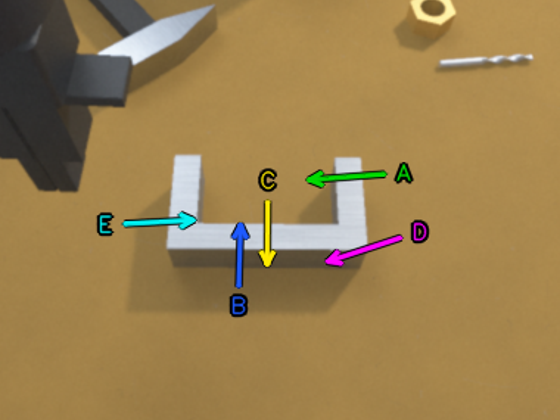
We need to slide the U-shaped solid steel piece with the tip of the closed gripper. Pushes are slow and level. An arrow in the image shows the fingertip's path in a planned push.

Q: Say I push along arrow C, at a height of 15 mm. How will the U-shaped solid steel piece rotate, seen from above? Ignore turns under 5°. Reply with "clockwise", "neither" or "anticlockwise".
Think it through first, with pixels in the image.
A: The push goes from (267, 201) to (267, 264).
In the image, it goes mostly down.
The center of mass is at (267, 225).
The push's line passes through the center of mass.
Pushing down, through the center of mass, slides it with almost no turn.
Answer: neither
